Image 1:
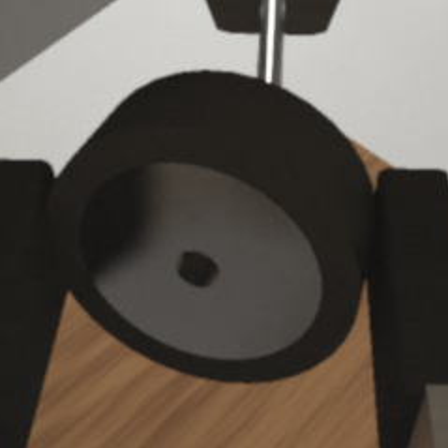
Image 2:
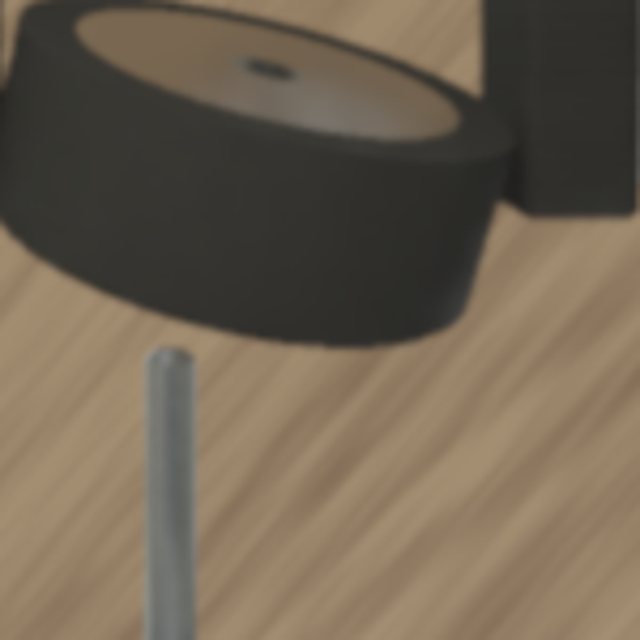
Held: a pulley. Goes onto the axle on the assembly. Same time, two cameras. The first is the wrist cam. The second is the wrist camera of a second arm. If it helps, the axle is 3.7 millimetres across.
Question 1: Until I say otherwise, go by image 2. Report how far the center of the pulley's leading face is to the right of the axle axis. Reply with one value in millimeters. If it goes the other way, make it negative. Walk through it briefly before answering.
Leading end at (223, 243), axle at (170, 347)
Gap along the axis ≈ 7.1 mm
Pushed straight on, it lands at (223, 340)
Its miss has a component of 52.9 px to the right
Scale that way ≈ 13.92 px/mm
Offset = 52.9 / 13.92 = 3.8 mm
Answer: 3.8
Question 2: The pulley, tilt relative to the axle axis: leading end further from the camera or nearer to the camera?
further
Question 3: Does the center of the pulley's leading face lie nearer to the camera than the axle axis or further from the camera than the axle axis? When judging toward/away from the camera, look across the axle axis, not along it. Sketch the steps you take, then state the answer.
Image 2: leading end at (223, 243), axle at (170, 347)
Image 1: leading end at (233, 197), axle at (266, 141)
Let g be the gap along the axis, d the offset away from image 2's camera, and s the offset to the right in image 2
s ≈ 3.8 mm
In image 2 it looks 7.5 mm out along the axis: 0.98 g + 0.19 d = 7.5
In image 1 it looks 7.1 mm out along the axis: 0.71 g + 0.71 d + 0.01 s = 7.1
Solving: g = 7.1 mm, d = 2.8 mm
Answer: further
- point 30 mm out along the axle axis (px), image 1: (256, 355)
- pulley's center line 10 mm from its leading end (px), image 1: (207, 249)
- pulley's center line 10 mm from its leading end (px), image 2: (256, 113)
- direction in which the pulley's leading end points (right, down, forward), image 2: [-0.23, 0.94, 0.24]
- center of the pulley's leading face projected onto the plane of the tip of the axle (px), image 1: (236, 156)
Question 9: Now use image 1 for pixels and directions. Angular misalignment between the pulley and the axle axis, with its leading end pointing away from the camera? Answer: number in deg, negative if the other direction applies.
11
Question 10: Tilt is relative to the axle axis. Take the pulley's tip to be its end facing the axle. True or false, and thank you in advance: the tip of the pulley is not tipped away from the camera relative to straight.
False
